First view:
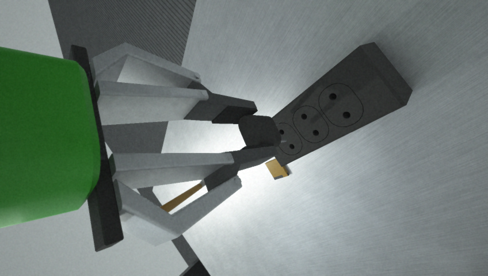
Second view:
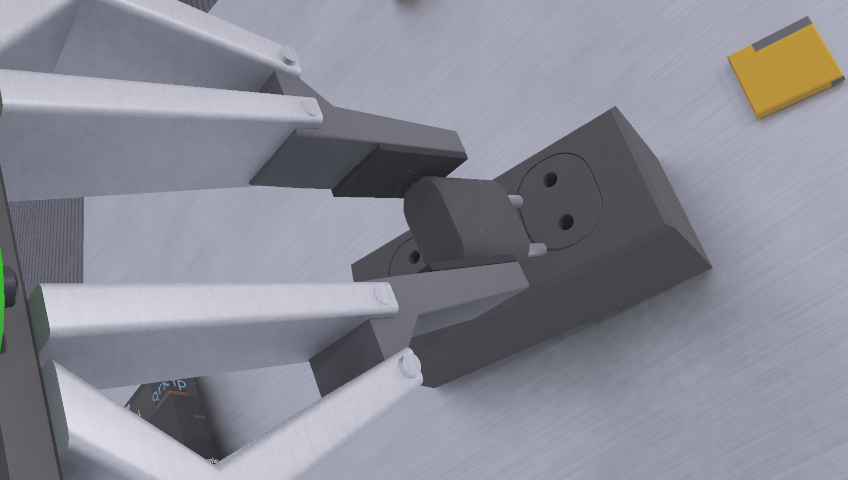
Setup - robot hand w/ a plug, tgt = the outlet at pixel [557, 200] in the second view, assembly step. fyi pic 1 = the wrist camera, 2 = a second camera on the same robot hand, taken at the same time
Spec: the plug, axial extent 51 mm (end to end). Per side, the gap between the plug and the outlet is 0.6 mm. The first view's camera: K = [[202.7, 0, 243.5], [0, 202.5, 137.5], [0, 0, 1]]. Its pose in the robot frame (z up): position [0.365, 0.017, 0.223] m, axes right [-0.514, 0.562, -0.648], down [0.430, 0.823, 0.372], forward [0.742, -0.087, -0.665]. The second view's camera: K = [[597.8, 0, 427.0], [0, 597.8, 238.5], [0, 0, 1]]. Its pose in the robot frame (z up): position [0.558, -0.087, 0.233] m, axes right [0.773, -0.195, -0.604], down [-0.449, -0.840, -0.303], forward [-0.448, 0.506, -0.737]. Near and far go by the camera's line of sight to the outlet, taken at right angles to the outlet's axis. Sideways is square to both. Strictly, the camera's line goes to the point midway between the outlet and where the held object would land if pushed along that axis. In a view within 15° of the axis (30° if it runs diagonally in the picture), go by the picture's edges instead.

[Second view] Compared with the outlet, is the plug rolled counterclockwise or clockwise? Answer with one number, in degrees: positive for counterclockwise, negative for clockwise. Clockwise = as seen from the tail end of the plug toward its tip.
0.0
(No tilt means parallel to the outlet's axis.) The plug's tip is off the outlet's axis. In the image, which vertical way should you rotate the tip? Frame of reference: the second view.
Down
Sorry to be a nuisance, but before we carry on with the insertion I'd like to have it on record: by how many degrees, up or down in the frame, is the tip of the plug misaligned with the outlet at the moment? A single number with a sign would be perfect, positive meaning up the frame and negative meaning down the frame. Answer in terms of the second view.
+17.8°
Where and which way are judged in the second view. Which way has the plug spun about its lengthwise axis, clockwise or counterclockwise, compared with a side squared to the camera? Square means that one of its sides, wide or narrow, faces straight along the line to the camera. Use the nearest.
Counterclockwise
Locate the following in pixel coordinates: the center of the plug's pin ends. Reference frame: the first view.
[281, 131]
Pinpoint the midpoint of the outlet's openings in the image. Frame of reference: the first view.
[286, 139]
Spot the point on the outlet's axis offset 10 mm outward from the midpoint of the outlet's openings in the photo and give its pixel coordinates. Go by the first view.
[281, 142]
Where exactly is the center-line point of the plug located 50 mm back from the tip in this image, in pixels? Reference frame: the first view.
[249, 132]
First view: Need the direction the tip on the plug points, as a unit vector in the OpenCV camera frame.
[0.66, -0.04, 0.75]
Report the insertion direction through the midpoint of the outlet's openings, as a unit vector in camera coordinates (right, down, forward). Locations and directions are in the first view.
[0.65, -0.37, 0.66]
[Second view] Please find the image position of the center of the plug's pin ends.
[530, 224]
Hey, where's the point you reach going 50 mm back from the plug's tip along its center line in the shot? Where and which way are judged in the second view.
[435, 228]
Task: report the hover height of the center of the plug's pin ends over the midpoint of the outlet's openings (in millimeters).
11.0 mm
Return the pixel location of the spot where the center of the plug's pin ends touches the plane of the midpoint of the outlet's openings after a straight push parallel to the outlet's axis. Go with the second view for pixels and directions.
[544, 234]
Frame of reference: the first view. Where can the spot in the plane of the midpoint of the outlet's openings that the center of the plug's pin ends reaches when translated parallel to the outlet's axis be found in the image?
[286, 127]
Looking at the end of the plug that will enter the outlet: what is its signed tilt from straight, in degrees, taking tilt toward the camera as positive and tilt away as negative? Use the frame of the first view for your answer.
-12.1°
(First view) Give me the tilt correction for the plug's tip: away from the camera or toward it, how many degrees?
Toward the camera, 12.1°
